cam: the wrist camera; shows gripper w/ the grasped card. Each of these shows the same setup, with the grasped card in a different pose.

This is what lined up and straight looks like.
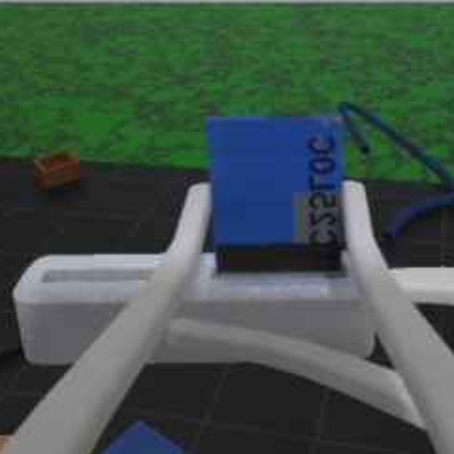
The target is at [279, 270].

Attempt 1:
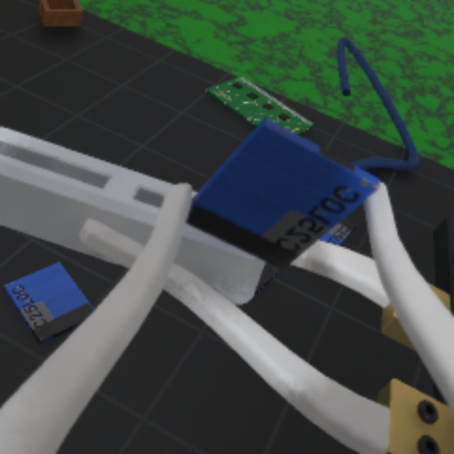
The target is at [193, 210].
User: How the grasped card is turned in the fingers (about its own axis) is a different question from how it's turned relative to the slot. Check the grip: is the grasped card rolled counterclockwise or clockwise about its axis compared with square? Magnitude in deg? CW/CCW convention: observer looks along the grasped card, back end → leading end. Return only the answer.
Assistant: 7.0° clockwise

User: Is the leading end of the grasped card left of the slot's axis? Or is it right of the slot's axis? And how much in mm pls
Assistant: 10 mm right

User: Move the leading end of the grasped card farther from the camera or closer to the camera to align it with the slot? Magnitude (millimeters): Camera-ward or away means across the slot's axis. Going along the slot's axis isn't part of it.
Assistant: 11 mm farther

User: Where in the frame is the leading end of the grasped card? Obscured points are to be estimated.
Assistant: [232, 241]

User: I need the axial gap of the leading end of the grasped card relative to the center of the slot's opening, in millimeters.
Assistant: 5

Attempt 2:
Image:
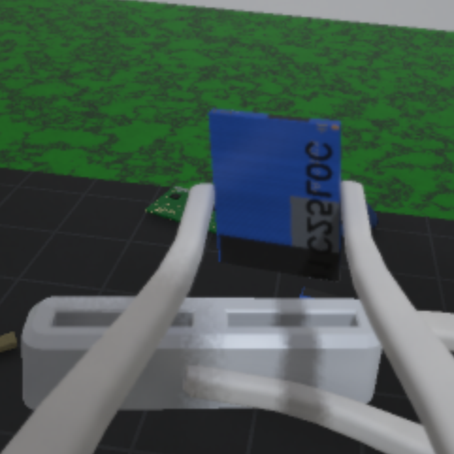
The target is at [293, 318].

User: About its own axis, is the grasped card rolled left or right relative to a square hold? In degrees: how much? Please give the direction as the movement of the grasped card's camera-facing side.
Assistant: 16.1° left

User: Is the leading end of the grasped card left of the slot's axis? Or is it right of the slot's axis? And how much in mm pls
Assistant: 4 mm left

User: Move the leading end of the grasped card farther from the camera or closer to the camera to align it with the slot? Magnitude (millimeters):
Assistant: 1 mm farther

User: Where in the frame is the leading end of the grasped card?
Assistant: [279, 269]

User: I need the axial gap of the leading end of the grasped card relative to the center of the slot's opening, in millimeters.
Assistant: 11

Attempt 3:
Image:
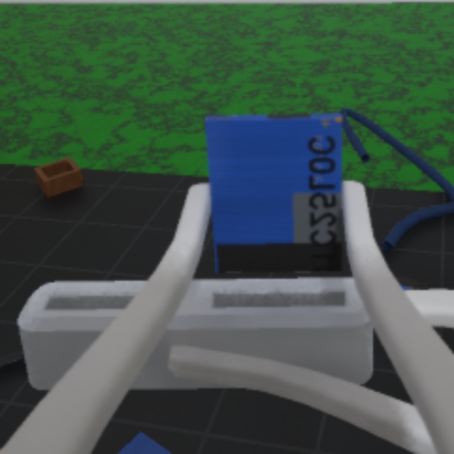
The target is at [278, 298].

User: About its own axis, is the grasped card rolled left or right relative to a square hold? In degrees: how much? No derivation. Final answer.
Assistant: 0.0°

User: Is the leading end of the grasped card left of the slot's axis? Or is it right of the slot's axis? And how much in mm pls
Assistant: 0 mm

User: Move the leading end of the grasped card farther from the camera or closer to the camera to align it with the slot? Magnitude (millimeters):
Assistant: 0 mm

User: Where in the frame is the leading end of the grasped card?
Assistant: [279, 269]

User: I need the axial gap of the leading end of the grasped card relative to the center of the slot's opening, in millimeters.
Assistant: 7

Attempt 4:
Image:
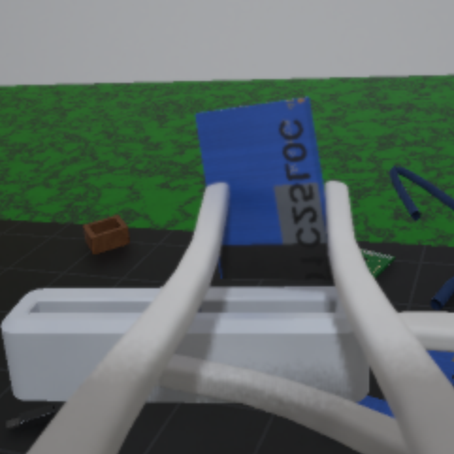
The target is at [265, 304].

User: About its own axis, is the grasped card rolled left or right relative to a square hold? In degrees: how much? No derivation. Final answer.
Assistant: 28.0° left

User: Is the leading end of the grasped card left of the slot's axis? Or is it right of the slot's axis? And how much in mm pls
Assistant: 3 mm right

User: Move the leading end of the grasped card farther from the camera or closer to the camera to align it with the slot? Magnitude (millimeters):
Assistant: 0 mm

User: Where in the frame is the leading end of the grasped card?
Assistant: [277, 278]

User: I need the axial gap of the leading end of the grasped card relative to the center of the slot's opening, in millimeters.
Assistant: 5

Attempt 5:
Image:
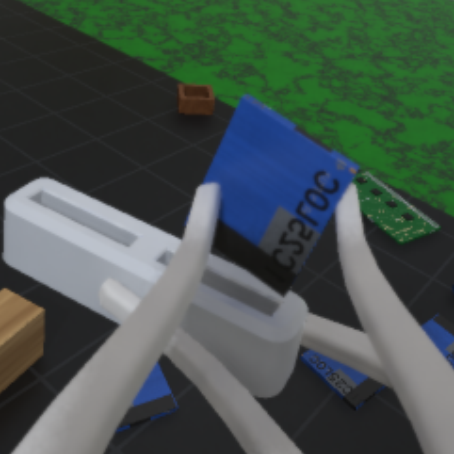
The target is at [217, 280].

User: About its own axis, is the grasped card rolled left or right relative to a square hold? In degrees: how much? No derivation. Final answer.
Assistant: 25.8° left

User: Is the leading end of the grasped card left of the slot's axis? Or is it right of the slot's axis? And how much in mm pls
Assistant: 3 mm right

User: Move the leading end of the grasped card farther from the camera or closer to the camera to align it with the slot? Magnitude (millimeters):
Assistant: 1 mm closer

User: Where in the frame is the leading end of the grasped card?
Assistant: [234, 258]

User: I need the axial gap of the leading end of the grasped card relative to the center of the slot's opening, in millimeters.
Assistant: 5

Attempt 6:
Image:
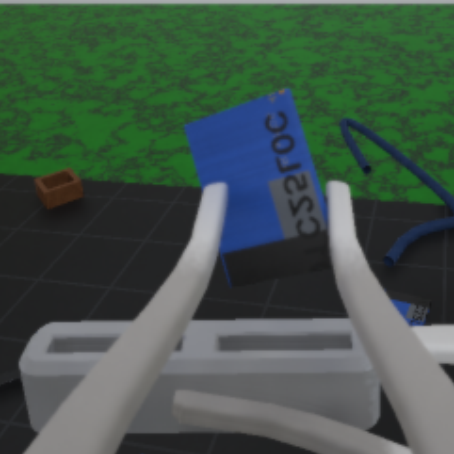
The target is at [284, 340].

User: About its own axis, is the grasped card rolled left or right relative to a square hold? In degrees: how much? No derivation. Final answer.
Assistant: 29.8° left

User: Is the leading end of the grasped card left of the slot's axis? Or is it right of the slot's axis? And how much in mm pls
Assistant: 0 mm

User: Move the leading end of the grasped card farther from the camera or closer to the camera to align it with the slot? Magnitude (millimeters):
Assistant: 2 mm farther

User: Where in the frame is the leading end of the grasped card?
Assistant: [284, 276]

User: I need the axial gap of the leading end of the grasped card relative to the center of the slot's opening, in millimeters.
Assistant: 17
